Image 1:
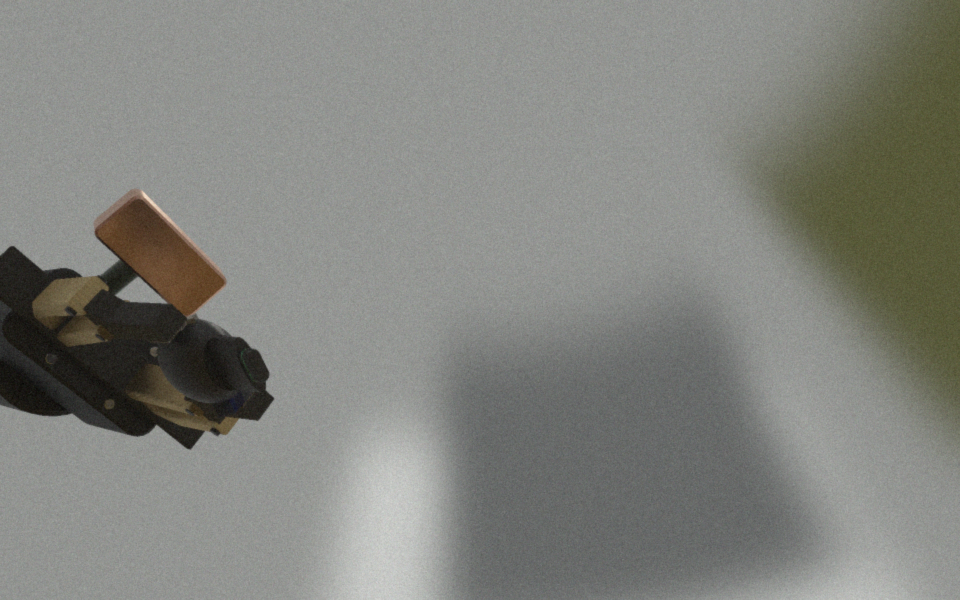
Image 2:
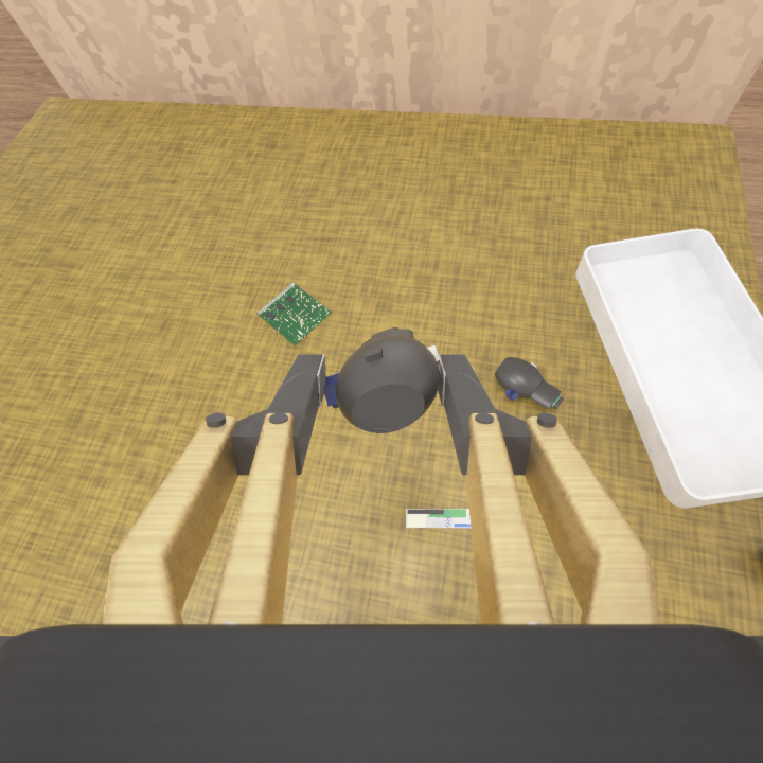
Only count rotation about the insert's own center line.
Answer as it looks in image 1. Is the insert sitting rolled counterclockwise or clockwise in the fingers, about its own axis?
Clockwise

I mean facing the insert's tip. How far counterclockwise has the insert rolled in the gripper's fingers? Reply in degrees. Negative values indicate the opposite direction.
-20

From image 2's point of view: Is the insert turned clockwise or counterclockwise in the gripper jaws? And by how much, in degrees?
20° counterclockwise

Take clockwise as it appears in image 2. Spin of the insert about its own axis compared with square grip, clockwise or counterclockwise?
Counterclockwise

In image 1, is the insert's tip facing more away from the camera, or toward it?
Toward
